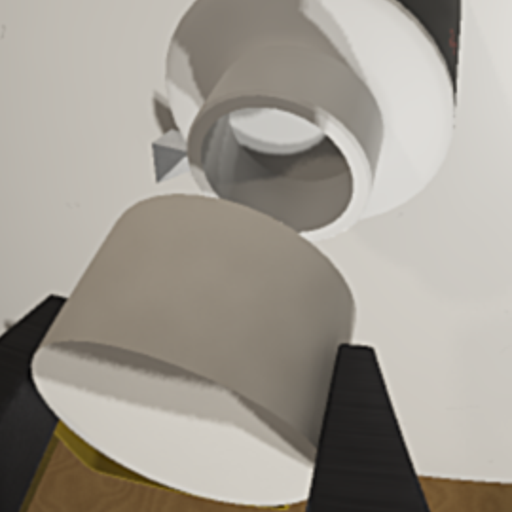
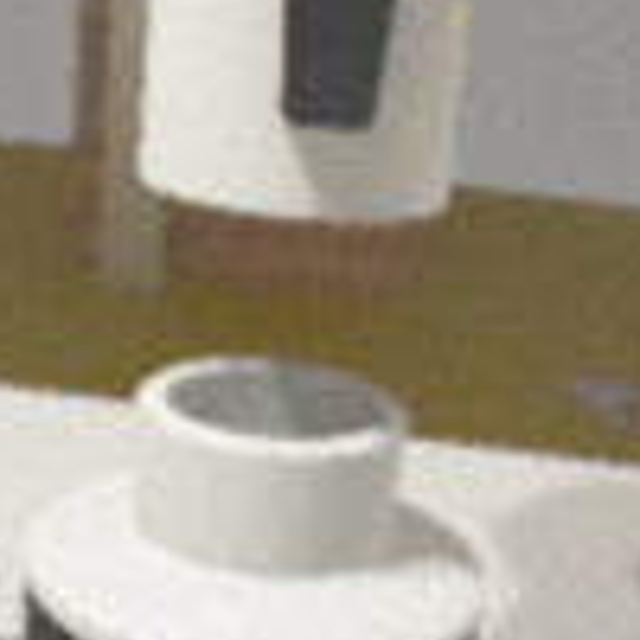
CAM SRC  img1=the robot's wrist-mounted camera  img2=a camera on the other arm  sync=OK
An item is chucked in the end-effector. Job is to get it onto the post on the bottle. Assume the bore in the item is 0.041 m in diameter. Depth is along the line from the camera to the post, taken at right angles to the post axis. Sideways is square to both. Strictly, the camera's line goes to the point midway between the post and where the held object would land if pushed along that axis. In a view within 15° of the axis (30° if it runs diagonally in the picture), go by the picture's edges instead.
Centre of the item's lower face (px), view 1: (228, 291)
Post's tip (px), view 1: (275, 174)
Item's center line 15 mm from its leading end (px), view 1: (201, 360)
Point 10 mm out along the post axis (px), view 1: (262, 206)
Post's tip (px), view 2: (273, 401)
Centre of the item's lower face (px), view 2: (293, 186)
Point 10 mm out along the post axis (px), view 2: (279, 336)
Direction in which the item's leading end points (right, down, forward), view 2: [-0.05, 0.95, 0.32]
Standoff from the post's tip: 32.4 mm
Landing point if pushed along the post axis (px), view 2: (274, 402)
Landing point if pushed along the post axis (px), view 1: (276, 174)
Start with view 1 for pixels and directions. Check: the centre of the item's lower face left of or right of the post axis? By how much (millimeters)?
0.1 mm right
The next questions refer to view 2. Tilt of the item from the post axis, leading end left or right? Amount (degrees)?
0°
